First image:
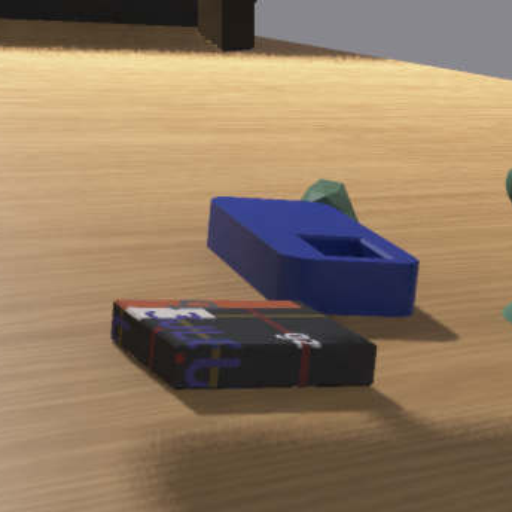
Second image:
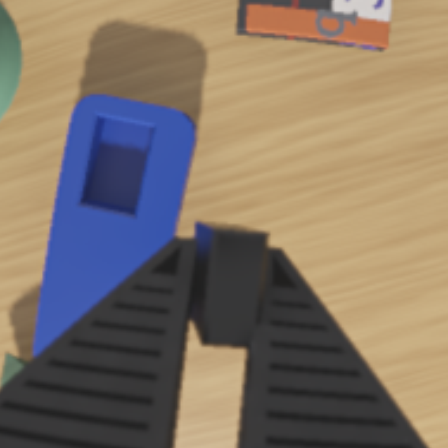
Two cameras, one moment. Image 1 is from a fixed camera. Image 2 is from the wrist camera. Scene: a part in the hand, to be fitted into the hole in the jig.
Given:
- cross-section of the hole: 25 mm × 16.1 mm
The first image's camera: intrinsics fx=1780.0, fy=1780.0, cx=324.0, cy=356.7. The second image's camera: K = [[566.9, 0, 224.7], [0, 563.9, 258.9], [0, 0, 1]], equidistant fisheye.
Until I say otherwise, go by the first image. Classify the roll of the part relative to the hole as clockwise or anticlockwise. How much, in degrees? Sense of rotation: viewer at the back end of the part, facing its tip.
anticlockwise, 7°
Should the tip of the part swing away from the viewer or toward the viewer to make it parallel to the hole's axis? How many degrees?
toward, 10°
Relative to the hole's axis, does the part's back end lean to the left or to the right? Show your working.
Tip at (225, 43)
10 mm back along its center line: (225, 1)
If it were straight, that would be at (229, 0)
The difference has a component of 3.5 px to the left
At about 4.2 px/mm, that's 3.5 / 4.2 = 0.8 mm
Its back end leans asin(0.8 / 10) = 5° that way, so its tip points to the right
So: left
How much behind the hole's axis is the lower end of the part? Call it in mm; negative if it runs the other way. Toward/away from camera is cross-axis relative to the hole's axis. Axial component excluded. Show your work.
The first image: tip at (225, 43), hole at (344, 246)
The second image: tip at (211, 265), hole at (115, 165)
Let g be the gap along the axis, d the offset away from the first image's camera, and s the offset to the right in the first image
s ≈ -33.4 mm
In the first image it looks 45.4 mm out along the axis: 0.98 g + 0.18 d + 0.01 s = 45.4
In the second image it looks 23.1 mm across the axis (down is positive): 0.75 d - 0.67 s = 23.1
Solving: g = 46.5 mm, d = 1.0 mm
So: +1.0
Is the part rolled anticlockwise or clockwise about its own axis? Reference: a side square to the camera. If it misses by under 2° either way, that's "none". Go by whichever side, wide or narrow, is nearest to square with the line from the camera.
anticlockwise
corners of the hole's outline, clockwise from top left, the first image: (298, 234), (359, 237), (391, 258), (327, 255)
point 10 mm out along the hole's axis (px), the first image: (348, 206)
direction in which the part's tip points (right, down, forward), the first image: [-0.02, 0.91, 0.41]
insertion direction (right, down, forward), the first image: [-0.10, 0.97, 0.24]
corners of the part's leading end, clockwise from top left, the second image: (198, 224), (232, 227), (224, 306), (190, 303)
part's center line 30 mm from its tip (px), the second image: (235, 289)
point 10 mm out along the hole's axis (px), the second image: (106, 167)
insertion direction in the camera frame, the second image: [0.03, -0.22, 0.98]
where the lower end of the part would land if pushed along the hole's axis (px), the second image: (219, 227)
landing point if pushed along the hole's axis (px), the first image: (209, 231)
